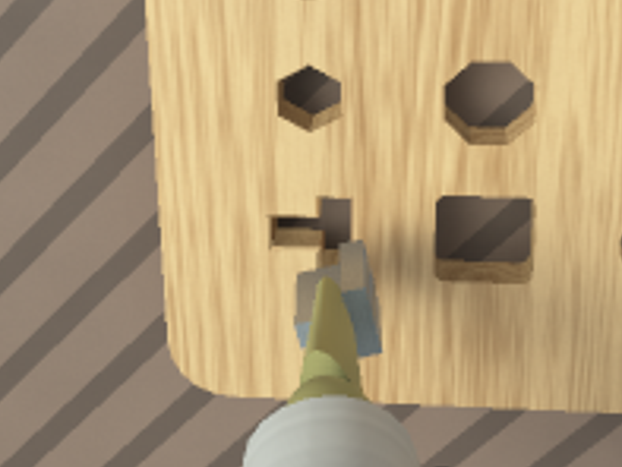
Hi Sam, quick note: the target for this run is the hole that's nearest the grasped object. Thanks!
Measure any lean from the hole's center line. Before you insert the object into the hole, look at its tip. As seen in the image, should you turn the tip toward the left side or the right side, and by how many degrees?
The right side, 5 degrees
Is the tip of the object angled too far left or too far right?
Too far left
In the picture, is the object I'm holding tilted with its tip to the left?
Yes
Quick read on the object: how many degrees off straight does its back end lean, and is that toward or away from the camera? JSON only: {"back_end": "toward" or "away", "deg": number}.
{"back_end": "toward", "deg": 2}
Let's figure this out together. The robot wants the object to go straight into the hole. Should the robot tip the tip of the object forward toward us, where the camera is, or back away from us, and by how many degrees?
Forward toward us, 2 degrees.
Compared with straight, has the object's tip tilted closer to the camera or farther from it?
Farther from the camera.
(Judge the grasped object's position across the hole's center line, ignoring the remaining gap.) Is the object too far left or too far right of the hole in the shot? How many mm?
Right, 4.7 mm
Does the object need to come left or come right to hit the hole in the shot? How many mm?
Left, 4.7 mm
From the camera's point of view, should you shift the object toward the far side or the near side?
The near side
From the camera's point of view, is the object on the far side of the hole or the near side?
The far side
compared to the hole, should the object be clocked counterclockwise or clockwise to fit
clockwise
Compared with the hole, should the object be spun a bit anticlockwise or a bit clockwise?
clockwise
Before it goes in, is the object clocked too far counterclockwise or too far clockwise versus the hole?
counterclockwise
